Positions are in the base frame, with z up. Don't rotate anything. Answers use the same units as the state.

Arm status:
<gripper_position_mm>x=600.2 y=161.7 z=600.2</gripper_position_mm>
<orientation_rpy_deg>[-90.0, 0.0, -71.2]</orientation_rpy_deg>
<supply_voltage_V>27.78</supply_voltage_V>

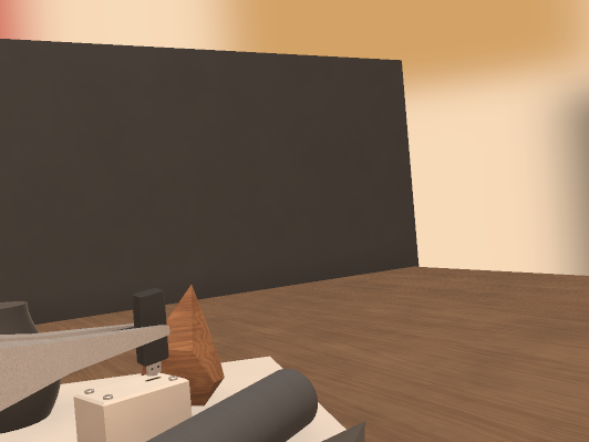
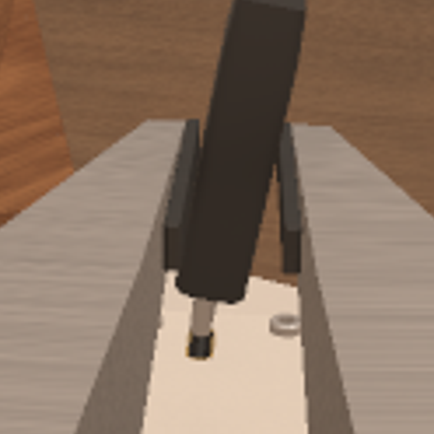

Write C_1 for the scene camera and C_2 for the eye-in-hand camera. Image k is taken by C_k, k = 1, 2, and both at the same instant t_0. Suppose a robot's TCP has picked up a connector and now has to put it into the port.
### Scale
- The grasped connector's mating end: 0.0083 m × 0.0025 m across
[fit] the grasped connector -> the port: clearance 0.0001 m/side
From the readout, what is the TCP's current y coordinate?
161.7 mm
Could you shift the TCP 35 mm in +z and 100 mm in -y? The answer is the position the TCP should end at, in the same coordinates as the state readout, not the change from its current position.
x=600.2 y=61.7 z=635.2
